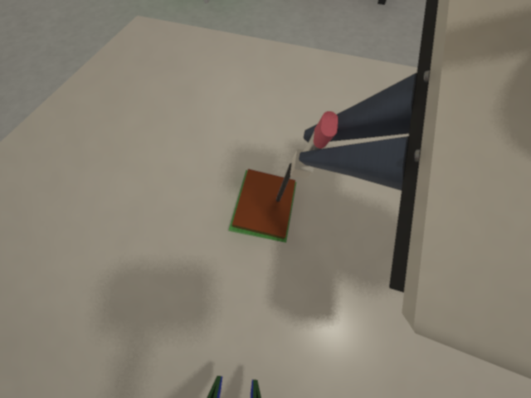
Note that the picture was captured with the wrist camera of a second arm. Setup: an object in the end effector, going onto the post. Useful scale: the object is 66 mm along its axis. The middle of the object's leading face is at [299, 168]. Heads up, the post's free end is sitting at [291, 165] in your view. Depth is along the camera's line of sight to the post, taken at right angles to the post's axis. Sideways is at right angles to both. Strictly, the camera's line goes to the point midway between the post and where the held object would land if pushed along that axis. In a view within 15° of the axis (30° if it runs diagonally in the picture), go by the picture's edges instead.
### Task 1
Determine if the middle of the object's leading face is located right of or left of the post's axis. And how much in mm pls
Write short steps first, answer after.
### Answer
Leading end at [299, 168], post at [291, 165]
Gap along the axis ≈ 3.4 mm
Pushed straight on, it lands at [298, 170]
Its miss has a component of 8.2 px right
Scale that way ≈ 1.28 px/mm
Offset = 8.2 / 1.28 = 6.4 mm
Final answer: 6.4 mm right
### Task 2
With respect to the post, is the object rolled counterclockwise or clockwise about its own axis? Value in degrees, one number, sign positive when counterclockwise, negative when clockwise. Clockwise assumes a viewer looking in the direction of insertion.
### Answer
4
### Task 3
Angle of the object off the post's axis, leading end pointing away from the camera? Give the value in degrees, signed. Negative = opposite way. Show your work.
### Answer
Leading end at [299, 168]
50 mm back along its center line: [319, 138]
If it were straight, that would be at [321, 122]
The difference has a component of 13.9 px towards the camera
At about 1.32 px/mm, that's 13.9 / 1.32 = 10.5 mm
Its back end leans asin(10.5 / 50) = 12° that way, so its leading end points away from the camera
Final answer: 12
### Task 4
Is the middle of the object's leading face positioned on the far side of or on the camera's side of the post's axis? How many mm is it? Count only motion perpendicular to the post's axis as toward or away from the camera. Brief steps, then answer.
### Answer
Leading end at [299, 168], post at [291, 165]
Gap along the axis ≈ 3.4 mm
Pushed straight on, it lands at [298, 170]
Its miss has a component of 1.5 px towards the camera
Scale that way ≈ 1.06 px/mm
Offset = 1.5 / 1.06 = 1.4 mm
Final answer: 1.4 mm to the camera's side
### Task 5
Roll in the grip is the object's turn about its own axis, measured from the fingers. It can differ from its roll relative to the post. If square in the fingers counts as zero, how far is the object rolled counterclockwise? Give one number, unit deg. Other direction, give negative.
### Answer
4
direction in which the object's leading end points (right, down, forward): [-0.06, 0.22, 0.97]
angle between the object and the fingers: 44°
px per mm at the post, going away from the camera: 1.1
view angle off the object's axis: 23°
